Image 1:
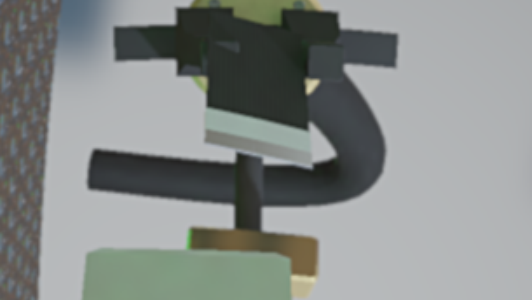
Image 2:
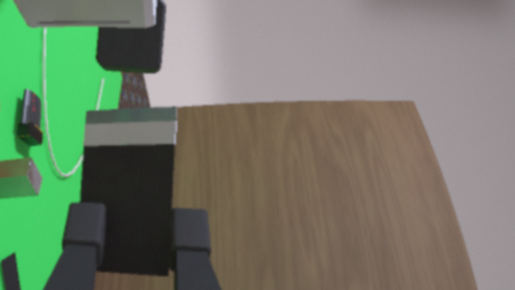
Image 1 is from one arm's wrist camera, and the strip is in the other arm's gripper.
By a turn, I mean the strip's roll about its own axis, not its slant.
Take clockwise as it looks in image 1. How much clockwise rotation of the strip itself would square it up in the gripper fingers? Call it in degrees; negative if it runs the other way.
-19
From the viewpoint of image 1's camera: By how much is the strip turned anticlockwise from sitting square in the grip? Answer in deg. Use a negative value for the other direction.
-19
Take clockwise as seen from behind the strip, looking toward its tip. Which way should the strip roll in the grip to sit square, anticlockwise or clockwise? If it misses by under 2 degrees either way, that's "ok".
Clockwise
